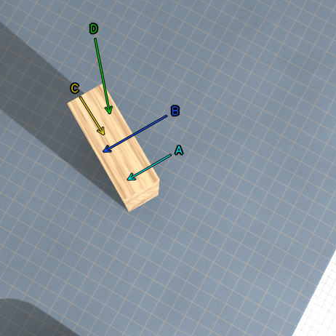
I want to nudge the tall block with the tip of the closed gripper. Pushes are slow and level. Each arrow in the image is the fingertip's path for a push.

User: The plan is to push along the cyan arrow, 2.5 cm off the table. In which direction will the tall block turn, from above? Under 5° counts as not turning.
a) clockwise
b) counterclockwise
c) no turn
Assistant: a
